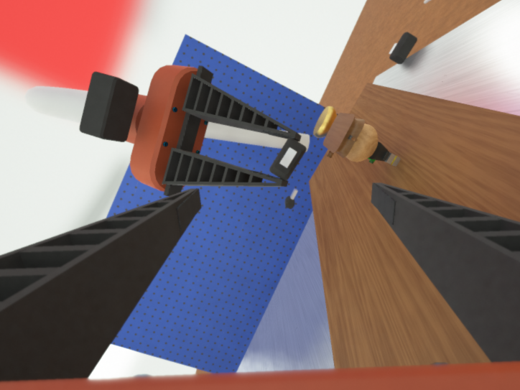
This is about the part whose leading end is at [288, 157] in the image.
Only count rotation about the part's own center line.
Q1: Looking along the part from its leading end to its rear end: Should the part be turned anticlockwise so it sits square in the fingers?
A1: Yes
